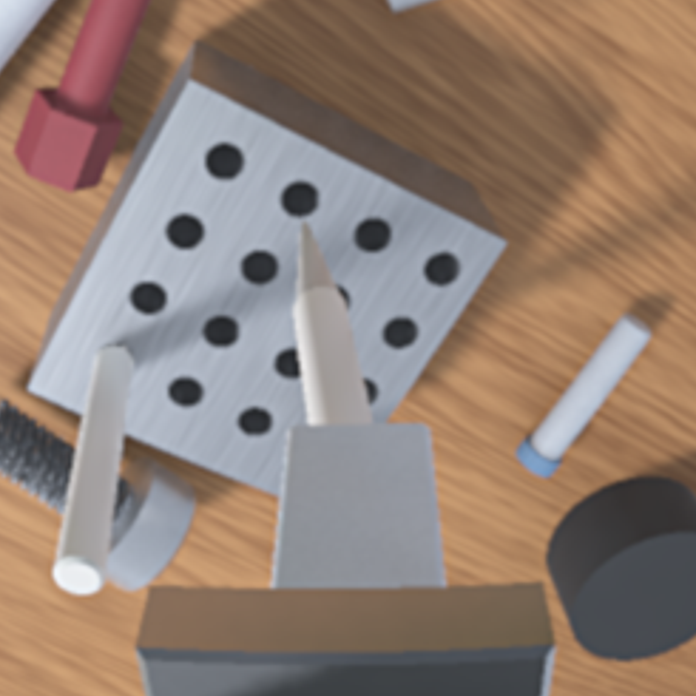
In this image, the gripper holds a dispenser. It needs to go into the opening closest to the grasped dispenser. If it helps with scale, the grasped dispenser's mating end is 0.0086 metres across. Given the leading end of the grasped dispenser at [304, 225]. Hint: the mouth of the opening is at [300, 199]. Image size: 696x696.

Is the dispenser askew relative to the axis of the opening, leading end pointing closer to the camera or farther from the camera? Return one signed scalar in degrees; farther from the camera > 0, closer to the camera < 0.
0
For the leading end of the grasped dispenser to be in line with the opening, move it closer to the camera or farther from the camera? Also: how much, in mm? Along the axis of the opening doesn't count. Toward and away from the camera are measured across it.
Farther, 1.9 mm
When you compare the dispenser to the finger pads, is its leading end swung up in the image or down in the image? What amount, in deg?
0°
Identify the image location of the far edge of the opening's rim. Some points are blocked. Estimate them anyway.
[303, 217]
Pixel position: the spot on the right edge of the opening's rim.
[319, 196]
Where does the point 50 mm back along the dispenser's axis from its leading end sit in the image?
[326, 344]
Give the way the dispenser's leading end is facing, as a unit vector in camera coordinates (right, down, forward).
[-0.12, -0.31, 0.94]
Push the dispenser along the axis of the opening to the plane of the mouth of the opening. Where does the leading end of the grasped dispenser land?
[299, 191]
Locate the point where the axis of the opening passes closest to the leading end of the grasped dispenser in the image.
[305, 233]
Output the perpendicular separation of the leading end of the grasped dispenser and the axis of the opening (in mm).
1.9 mm
